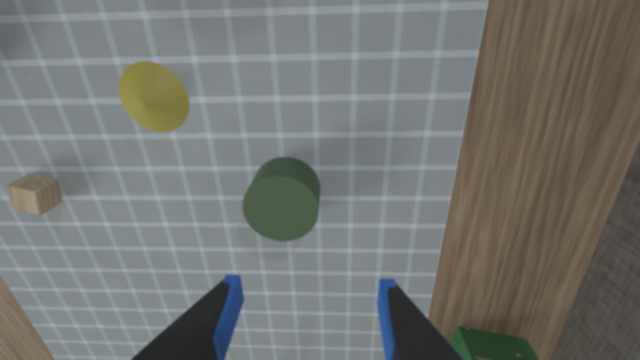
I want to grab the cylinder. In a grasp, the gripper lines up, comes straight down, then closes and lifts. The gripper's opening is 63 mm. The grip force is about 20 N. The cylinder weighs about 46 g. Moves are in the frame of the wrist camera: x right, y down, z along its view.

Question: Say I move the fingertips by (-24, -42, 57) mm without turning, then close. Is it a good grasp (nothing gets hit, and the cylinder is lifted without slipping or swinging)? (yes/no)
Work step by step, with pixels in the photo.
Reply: Open fingertips: (228, 193) and (324, 194)
Their height above the table: 15 mm
Way in: clear.
The fingers overlap it by 14 mm from their tips.
Width at the pads: 46 mm
Once gripped, the pads press on it head-on.
Weight: about 46 g
Center of mass: (283, 198), 4 mm horizontally from the middle of where it's gripped
The pads can hold that.
Answer: yes

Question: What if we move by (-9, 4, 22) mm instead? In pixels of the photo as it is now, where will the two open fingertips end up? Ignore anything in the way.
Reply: (236, 280) and (353, 283)

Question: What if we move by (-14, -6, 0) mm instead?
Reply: (213, 274) and (347, 278)
